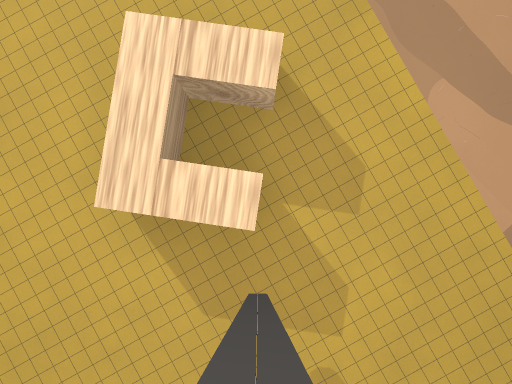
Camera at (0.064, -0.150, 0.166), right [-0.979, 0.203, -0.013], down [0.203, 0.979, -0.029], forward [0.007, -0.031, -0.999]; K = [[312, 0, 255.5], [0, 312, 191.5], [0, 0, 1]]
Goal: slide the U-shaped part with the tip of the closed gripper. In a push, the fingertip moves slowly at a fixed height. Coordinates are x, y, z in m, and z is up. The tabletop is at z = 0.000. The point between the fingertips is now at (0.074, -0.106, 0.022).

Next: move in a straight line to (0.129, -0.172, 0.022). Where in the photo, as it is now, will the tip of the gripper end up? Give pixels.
(112, 183)

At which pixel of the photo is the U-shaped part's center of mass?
(187, 126)

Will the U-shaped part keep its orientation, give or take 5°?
No

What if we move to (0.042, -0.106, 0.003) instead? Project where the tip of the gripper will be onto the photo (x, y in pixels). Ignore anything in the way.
(319, 276)
